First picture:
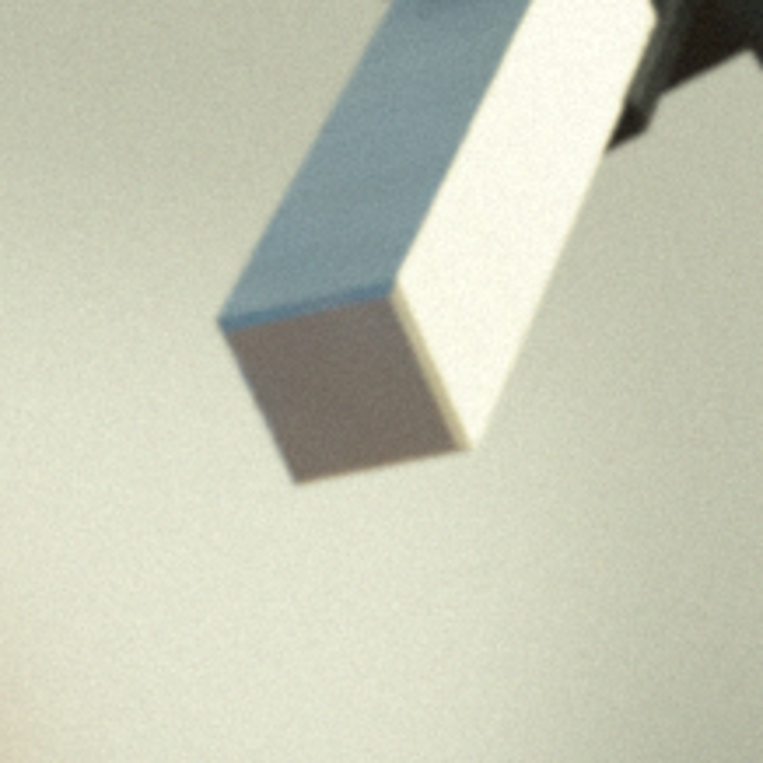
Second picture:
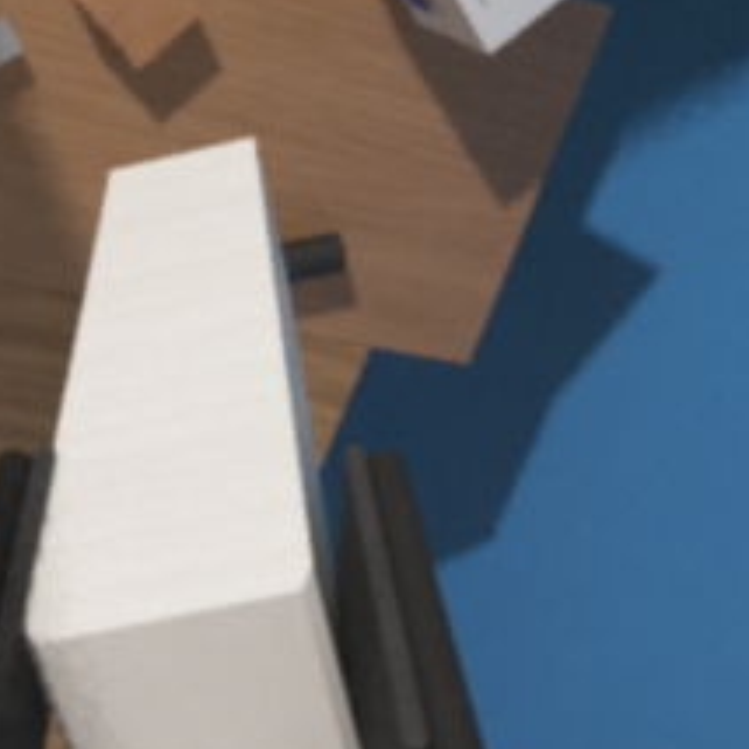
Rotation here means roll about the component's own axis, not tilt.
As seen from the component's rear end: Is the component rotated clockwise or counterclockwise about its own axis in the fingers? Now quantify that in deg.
counterclockwise, 14°
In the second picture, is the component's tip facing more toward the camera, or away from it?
away
